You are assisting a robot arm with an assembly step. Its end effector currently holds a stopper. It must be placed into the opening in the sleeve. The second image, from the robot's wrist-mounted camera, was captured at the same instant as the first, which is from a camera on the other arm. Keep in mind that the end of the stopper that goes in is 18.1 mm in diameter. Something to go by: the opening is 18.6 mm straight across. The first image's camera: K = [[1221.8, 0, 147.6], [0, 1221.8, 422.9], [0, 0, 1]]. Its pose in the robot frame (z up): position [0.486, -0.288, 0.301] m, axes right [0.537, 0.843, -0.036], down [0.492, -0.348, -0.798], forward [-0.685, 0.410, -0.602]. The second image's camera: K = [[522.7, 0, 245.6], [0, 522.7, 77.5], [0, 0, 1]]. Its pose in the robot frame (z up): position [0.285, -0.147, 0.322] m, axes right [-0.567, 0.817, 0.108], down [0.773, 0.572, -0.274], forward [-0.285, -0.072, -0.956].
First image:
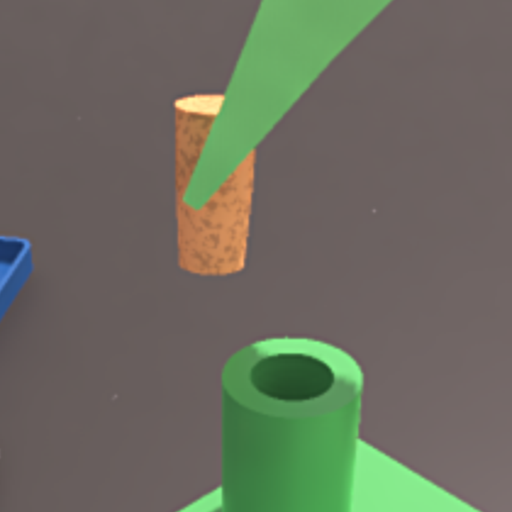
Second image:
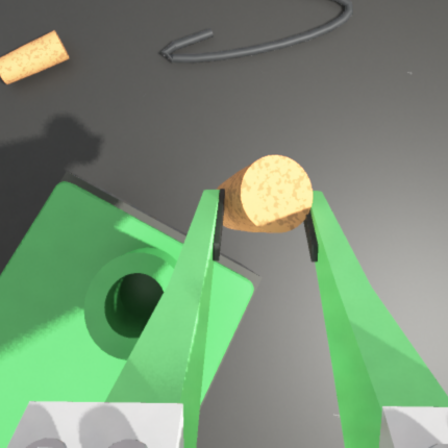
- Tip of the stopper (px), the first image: (211, 263)
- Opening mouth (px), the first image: (291, 376)
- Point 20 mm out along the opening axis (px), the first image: (295, 298)
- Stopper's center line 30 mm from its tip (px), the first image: (215, 141)
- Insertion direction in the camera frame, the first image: [0.04, 0.80, 0.60]
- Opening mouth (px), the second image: (135, 305)
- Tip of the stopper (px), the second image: (236, 203)
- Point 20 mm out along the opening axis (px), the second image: (128, 315)
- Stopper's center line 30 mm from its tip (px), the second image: (266, 196)
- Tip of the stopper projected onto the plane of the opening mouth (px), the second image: (234, 204)
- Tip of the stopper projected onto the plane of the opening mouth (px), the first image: (211, 286)
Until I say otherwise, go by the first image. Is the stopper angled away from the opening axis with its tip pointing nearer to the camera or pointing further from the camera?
Nearer
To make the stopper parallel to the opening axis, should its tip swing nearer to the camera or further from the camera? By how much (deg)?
Further, 10°
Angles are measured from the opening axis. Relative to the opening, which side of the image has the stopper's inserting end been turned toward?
Left
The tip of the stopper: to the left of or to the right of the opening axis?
Left
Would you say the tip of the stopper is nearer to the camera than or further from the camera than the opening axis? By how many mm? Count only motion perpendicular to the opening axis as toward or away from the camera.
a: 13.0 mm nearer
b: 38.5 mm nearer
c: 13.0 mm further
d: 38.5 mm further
d
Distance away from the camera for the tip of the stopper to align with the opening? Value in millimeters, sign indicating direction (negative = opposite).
-38.5
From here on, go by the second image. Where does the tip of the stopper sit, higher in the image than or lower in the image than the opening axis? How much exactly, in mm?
Higher, 30.3 mm
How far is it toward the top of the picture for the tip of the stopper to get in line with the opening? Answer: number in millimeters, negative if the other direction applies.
-30.3
